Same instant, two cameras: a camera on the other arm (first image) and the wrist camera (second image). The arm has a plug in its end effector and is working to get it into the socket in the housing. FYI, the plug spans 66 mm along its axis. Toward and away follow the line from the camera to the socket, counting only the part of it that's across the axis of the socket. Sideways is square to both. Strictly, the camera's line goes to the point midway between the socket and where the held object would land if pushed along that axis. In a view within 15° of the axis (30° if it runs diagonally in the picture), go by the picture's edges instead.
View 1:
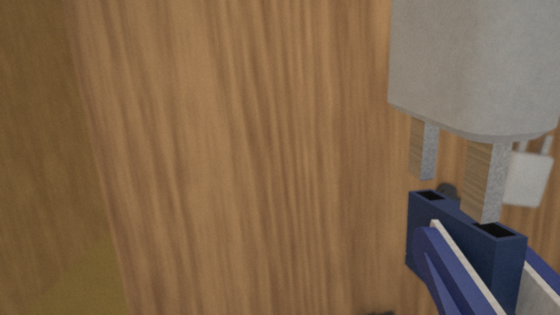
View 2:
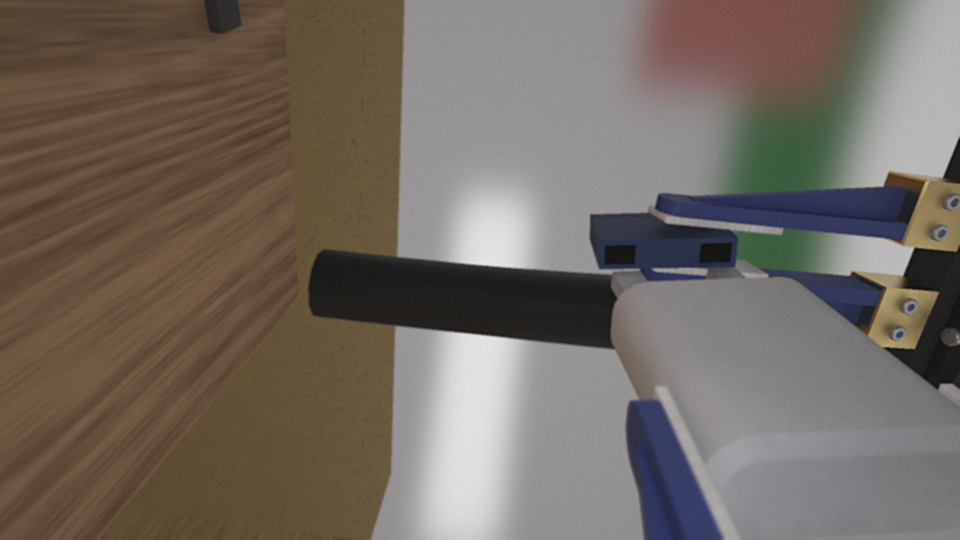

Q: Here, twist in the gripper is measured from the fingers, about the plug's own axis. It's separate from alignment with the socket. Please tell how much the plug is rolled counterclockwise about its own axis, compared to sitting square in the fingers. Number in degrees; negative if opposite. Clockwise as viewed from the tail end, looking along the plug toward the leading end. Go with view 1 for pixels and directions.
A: 0
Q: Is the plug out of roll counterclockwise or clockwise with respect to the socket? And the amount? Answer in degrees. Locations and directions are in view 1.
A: clockwise, 2°
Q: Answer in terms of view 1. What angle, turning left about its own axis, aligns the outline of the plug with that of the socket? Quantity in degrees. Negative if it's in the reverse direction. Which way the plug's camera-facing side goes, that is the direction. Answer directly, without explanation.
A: -2
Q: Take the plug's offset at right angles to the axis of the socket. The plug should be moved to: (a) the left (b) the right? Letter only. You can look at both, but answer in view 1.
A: b
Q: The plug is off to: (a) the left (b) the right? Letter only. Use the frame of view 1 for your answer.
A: a
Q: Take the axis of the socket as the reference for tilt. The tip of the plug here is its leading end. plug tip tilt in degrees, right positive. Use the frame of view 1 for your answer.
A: -2
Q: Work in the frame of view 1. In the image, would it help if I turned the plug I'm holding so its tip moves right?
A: Yes
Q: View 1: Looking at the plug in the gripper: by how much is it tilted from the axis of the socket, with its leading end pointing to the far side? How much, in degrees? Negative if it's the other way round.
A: 7
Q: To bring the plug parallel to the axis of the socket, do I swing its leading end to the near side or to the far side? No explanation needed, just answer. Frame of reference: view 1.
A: near side
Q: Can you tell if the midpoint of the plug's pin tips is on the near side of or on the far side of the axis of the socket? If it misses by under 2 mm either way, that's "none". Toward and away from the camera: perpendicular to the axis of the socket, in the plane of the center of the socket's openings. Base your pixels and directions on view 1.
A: near side
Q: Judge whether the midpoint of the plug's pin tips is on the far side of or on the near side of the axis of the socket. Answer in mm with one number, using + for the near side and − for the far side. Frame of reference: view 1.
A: 3
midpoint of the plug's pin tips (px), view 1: [445, 194]
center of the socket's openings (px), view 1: [457, 210]
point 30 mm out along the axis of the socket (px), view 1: [468, 85]
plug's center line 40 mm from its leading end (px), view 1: [466, 12]
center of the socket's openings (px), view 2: [667, 253]
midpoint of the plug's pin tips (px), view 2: [672, 276]
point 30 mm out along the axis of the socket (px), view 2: [703, 307]
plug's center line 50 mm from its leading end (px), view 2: [787, 414]
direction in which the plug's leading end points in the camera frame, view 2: [-0.04, -0.41, 0.91]
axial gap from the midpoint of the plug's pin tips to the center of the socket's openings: 5 mm
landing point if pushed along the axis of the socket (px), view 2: [667, 269]
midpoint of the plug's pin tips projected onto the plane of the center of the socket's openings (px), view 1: [444, 212]
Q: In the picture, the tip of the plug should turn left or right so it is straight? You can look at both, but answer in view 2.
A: right
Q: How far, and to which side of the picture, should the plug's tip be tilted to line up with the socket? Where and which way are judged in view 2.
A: 7° to the right
